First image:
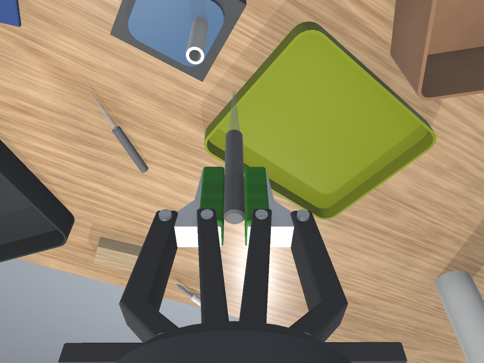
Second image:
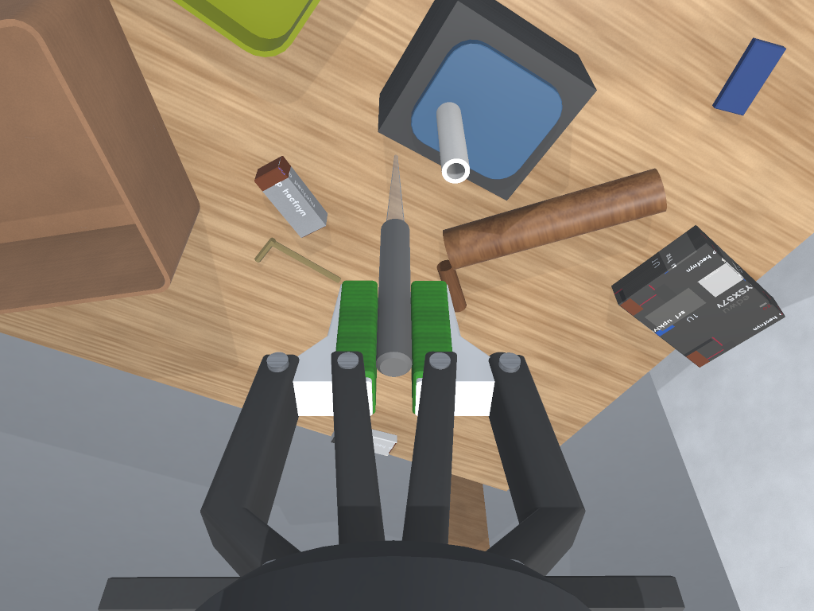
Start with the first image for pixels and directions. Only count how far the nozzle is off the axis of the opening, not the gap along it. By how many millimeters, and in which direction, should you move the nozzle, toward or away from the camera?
12.1 mm toward the camera
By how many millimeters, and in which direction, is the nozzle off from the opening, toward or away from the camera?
12.1 mm away from the camera
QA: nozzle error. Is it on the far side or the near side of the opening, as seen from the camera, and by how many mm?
Far side, 12.1 mm
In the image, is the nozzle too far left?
No
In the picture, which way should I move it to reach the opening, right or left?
left
